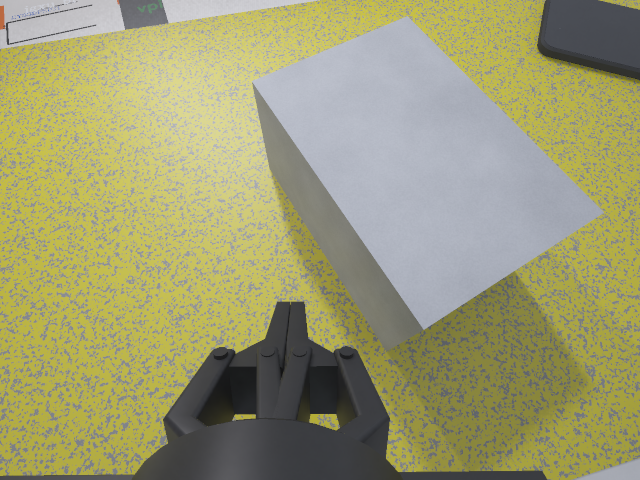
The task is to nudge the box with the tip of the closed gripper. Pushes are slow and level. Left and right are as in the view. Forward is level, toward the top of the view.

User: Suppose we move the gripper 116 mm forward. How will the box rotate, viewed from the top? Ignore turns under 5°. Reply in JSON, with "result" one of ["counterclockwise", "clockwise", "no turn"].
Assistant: {"result": "clockwise"}

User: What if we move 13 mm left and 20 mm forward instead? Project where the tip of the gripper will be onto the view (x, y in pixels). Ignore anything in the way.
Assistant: (263, 276)

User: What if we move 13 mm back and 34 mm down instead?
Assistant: (294, 361)
